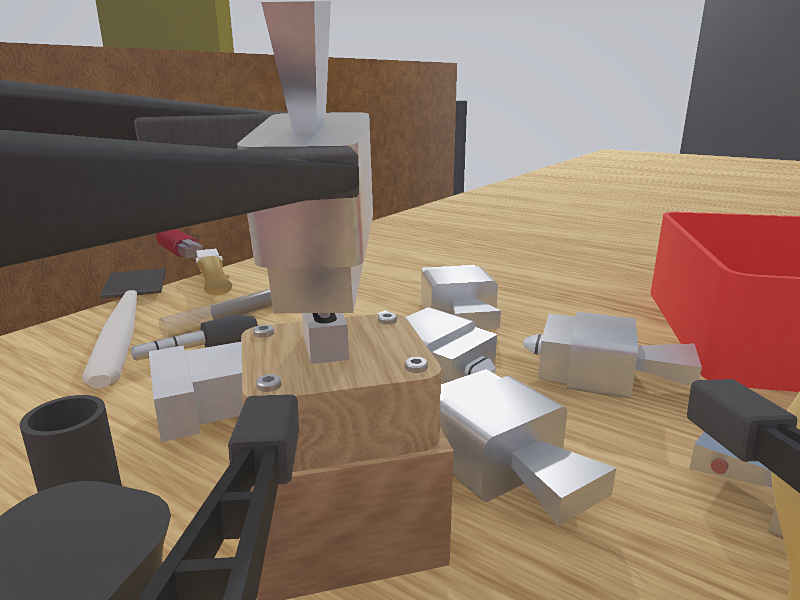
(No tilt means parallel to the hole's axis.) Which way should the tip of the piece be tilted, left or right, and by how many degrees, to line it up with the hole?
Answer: Left, 2 degrees
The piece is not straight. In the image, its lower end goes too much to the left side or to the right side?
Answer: right
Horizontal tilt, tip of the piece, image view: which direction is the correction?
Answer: Left
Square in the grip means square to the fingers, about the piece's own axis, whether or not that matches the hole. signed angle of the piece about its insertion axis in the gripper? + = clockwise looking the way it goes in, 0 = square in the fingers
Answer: +16°
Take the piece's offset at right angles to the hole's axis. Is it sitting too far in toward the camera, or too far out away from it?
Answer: Too far in toward the camera
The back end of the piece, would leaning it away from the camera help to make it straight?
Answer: Yes
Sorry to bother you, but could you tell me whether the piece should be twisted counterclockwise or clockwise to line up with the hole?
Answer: Counterclockwise
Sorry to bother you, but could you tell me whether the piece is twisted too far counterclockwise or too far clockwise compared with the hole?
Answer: Clockwise
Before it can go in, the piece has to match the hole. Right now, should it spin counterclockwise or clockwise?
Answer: counterclockwise
